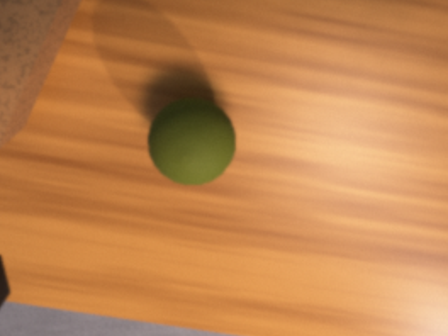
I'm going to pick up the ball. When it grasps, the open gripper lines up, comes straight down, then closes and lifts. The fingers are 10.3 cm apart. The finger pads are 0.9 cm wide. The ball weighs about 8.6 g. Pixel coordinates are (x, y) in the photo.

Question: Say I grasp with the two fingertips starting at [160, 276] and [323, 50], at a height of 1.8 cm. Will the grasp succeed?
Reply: No
